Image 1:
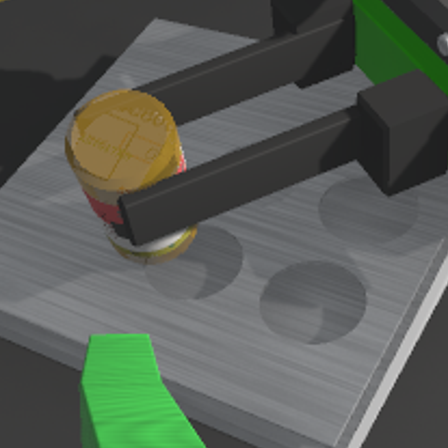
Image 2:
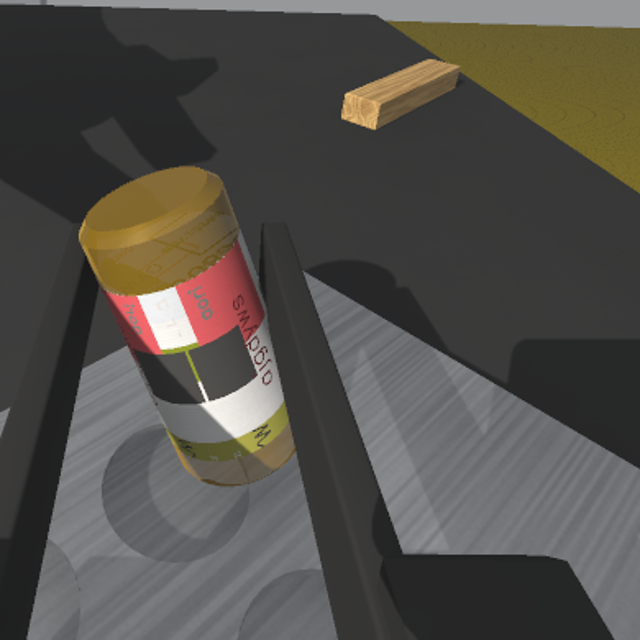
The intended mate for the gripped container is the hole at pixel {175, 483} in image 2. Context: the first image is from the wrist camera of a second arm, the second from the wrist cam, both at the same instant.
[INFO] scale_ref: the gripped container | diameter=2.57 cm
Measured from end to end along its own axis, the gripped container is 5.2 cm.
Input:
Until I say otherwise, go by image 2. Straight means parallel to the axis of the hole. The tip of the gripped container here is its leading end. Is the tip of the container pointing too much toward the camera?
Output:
Yes
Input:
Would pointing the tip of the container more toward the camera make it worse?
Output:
Yes
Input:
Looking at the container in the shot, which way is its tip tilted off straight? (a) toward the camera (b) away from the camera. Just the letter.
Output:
a
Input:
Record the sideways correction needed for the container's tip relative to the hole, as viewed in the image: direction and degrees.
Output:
Left, 20.1°
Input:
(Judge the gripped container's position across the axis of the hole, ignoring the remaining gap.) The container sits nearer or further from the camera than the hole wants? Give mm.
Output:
Further, 7.0 mm.
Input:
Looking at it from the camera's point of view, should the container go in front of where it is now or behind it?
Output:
front
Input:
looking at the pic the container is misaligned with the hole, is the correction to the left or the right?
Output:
to the left
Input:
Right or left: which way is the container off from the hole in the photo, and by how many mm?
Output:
Right, 12.5 mm
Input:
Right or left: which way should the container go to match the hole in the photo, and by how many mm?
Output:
Left, 12.5 mm
